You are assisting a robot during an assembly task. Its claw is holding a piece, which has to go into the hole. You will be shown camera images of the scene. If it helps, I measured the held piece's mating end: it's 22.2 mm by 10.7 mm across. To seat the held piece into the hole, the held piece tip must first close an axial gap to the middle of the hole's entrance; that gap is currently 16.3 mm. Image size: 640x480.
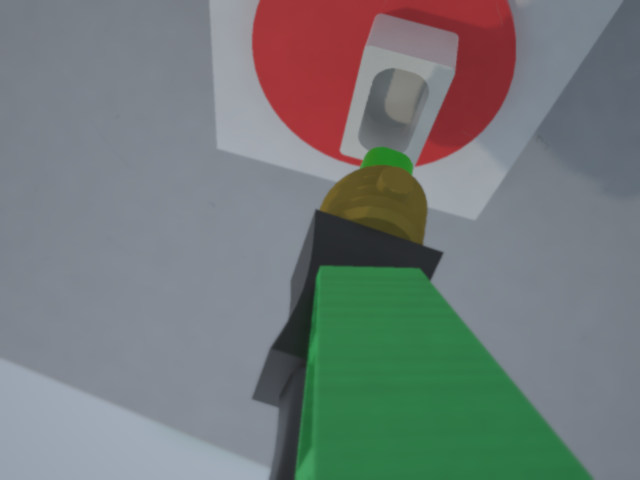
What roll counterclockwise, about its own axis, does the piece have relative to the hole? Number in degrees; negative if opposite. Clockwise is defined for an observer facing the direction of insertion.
-5

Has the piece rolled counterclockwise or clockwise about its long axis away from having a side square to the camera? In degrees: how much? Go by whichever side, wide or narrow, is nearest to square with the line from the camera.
10 degrees clockwise

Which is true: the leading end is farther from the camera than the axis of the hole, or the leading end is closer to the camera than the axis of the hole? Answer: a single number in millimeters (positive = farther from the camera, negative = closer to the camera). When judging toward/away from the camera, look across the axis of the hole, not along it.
6.3

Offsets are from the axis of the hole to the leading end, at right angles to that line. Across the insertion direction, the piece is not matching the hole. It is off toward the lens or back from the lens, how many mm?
Back from the lens, 6.3 mm.

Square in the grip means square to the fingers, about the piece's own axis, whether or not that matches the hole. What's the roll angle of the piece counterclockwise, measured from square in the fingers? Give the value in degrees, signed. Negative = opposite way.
-5

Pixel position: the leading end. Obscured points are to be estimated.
(378, 183)

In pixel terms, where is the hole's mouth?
(391, 116)

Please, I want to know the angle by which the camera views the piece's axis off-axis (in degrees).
45

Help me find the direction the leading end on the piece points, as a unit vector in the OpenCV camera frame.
[0.23, -0.77, 0.60]

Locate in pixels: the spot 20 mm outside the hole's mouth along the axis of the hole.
(377, 173)

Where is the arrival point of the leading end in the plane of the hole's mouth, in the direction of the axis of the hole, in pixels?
(388, 137)

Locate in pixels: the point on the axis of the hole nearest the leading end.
(380, 162)
